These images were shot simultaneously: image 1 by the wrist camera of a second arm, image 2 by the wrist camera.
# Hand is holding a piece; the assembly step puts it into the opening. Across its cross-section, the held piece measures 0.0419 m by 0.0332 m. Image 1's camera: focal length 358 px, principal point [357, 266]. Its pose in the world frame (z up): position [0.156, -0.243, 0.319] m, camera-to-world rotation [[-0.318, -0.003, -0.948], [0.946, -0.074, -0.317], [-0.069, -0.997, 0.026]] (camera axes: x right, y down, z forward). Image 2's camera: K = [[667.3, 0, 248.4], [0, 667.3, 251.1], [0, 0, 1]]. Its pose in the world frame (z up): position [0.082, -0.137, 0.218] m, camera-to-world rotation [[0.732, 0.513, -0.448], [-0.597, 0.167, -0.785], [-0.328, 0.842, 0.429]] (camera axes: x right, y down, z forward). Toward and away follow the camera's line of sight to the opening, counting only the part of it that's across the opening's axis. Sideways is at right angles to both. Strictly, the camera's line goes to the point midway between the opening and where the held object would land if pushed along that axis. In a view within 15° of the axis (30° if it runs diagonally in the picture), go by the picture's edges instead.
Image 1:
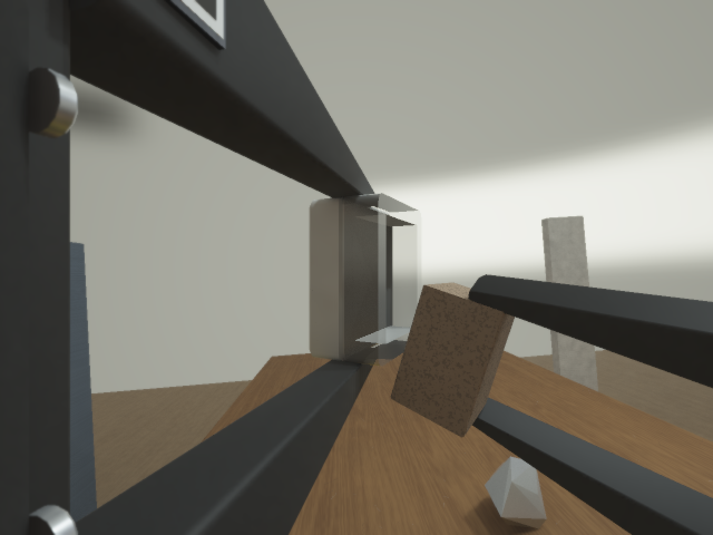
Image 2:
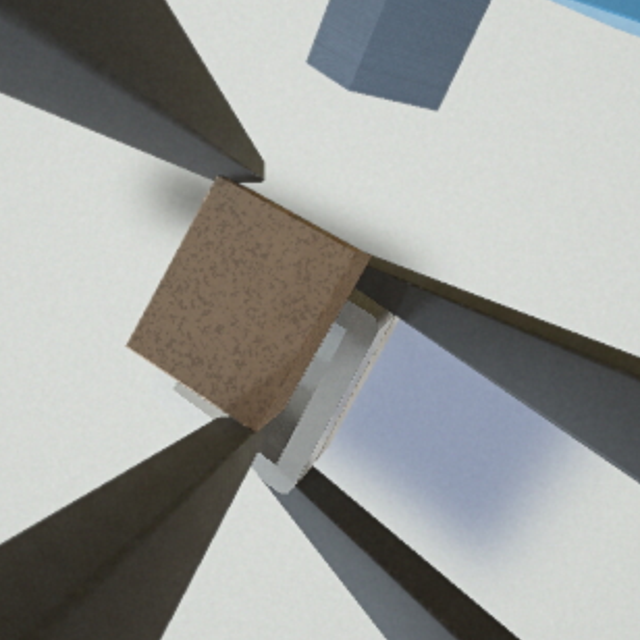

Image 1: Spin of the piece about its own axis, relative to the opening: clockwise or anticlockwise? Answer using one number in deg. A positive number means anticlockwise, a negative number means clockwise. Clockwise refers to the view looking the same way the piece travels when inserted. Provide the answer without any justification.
0
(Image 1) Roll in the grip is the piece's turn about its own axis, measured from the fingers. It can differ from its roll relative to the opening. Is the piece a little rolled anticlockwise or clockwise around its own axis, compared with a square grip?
Clockwise
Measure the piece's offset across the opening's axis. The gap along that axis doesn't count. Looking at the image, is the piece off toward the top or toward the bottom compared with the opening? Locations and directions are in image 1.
It's off toward the bottom of the image.
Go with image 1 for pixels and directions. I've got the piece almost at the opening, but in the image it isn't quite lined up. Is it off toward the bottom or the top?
bottom
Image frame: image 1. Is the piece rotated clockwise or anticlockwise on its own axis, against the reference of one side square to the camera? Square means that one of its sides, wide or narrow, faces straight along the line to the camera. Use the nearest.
Anticlockwise
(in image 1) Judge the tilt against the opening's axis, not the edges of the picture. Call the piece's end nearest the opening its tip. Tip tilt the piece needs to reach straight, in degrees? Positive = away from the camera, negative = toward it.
-3°
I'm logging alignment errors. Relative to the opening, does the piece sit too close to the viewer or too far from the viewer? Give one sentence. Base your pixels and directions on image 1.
It sits too far from the viewer.
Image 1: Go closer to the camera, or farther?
Closer.
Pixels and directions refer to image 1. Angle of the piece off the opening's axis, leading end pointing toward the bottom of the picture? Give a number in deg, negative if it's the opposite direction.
-17
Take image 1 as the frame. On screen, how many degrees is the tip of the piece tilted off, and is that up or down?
17°, up
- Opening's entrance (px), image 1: [403, 277]
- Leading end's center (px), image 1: [423, 335]
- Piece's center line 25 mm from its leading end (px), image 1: [488, 362]
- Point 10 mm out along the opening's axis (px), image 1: [428, 278]
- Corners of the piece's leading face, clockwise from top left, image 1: [423, 285], [451, 283], [423, 374], [390, 396]
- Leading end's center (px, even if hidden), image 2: [268, 297]
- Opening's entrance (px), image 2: [253, 362]
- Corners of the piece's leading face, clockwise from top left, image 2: [253, 192], [368, 256], [283, 405], [174, 335]
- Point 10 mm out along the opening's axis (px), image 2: [234, 375]
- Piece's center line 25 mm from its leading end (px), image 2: [238, 301]
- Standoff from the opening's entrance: 7.5 mm
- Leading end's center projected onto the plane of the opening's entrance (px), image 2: [281, 290]
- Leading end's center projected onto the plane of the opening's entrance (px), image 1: [404, 333]
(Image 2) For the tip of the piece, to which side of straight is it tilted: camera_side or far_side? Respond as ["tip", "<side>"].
["tip", "far_side"]
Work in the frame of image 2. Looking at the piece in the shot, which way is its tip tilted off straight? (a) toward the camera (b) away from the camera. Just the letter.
b
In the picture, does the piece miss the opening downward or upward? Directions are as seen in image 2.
It misses upward in the picture.
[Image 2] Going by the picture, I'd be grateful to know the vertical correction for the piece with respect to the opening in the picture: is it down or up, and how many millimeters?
Down, 11.7 mm
